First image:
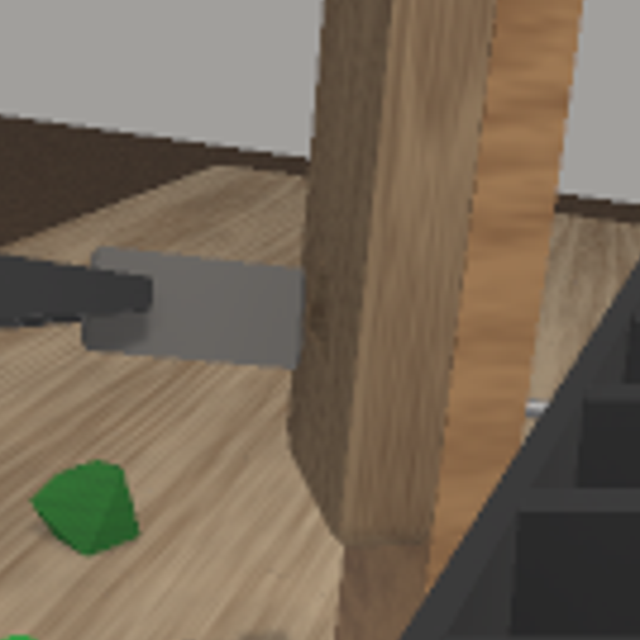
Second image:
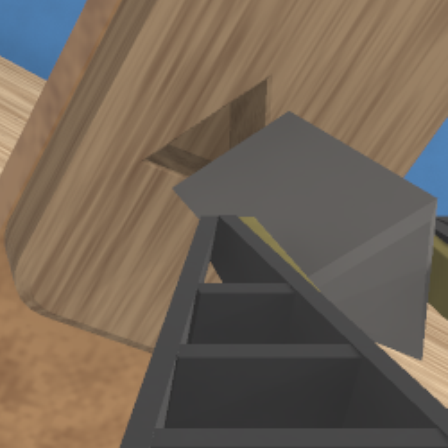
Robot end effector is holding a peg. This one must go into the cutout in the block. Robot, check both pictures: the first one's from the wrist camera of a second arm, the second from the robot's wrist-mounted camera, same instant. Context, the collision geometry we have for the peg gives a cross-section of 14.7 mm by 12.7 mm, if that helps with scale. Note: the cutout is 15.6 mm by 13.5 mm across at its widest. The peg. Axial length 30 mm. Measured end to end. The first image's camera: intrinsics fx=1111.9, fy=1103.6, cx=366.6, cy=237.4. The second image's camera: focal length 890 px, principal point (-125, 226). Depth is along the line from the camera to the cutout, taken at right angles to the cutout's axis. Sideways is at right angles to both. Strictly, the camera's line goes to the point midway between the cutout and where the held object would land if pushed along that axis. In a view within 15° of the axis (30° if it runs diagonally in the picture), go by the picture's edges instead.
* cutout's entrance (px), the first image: (318, 312)
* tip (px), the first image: (298, 324)
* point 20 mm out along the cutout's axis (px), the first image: (182, 311)
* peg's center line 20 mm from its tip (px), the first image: (160, 310)
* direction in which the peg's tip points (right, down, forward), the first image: [0.96, 0.12, 0.26]
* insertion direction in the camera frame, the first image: [0.96, 0.02, 0.29]
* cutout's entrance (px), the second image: (225, 150)
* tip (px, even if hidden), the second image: (245, 176)
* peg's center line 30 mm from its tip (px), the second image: (378, 291)
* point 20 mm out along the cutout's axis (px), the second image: (298, 229)
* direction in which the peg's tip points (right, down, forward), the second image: [0.03, -0.36, 0.93]
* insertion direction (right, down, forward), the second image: [0.01, -0.45, 0.89]
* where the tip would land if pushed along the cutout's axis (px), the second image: (234, 165)
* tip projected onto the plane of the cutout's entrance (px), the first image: (321, 324)

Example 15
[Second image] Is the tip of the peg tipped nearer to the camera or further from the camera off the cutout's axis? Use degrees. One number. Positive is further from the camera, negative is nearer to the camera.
+5

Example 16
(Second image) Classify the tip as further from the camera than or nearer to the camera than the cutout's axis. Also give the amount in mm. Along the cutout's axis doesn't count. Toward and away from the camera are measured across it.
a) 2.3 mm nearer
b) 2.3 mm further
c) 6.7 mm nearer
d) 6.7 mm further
b

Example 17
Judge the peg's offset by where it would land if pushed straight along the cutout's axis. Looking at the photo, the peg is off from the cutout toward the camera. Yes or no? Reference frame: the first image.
Yes

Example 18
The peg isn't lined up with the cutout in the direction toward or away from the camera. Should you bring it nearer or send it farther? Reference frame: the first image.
Farther

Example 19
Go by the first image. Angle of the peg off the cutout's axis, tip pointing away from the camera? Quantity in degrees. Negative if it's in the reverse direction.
-1

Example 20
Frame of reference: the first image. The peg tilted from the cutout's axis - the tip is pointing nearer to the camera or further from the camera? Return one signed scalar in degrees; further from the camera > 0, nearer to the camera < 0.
-1

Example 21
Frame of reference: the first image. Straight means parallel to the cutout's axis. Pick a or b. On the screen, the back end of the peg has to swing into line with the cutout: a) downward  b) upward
a

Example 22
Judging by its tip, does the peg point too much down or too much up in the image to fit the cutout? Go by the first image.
down
